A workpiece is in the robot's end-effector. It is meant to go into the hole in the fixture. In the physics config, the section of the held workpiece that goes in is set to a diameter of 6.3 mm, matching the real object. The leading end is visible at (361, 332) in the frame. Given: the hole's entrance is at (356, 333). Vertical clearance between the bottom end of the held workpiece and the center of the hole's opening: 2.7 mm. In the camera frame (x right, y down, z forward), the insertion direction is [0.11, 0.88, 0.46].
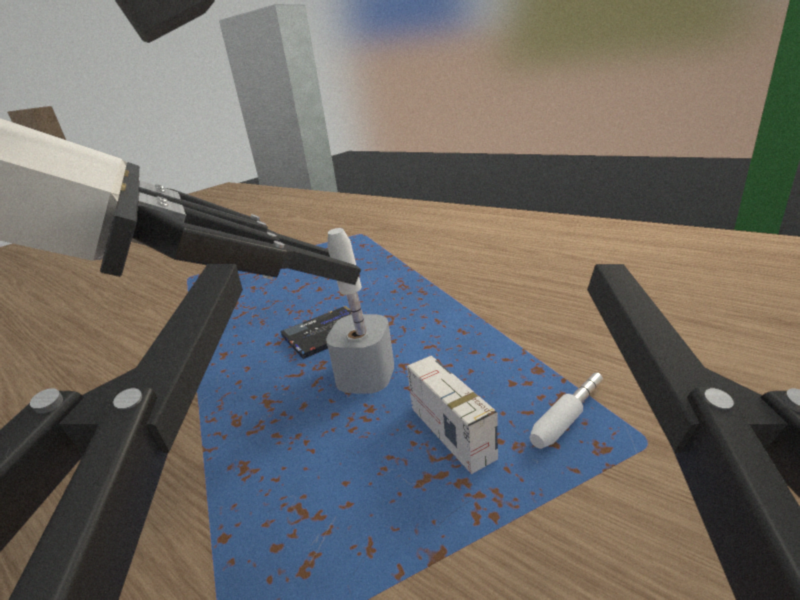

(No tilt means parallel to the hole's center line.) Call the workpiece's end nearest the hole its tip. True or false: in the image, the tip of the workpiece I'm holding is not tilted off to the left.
True
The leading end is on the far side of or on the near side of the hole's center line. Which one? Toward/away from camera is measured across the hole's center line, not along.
Near side
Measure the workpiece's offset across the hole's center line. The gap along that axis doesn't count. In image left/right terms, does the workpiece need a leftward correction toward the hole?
Yes
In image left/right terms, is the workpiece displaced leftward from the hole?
No
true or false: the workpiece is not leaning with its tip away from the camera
false
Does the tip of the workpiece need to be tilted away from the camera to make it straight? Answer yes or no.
no
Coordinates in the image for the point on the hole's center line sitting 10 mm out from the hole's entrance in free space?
(354, 319)
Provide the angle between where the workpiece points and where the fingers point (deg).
54
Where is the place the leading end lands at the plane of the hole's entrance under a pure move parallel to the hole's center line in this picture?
(362, 336)
